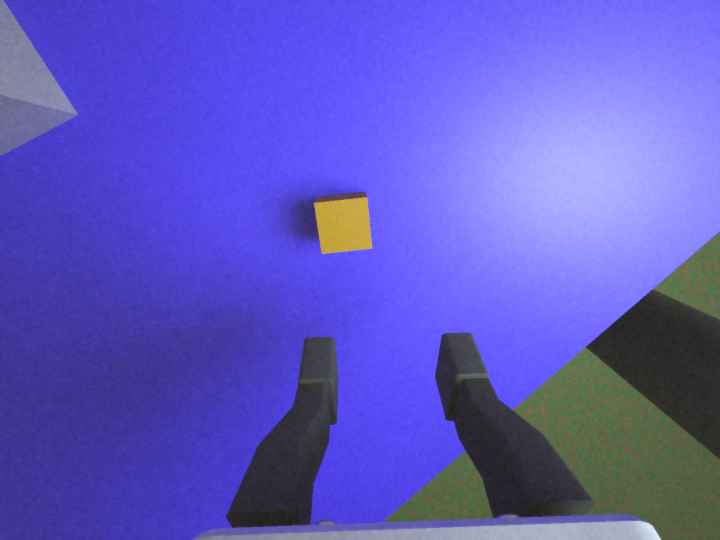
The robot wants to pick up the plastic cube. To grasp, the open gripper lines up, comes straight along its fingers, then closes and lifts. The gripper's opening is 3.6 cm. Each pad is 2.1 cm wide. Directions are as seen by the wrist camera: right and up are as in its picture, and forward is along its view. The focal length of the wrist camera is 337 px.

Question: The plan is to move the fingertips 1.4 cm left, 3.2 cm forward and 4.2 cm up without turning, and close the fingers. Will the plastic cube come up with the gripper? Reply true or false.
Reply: true

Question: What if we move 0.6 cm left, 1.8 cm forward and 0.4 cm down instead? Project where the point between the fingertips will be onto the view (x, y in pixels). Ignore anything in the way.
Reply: (368, 357)

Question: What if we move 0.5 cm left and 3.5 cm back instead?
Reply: (378, 393)

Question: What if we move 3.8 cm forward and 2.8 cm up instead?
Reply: (380, 277)
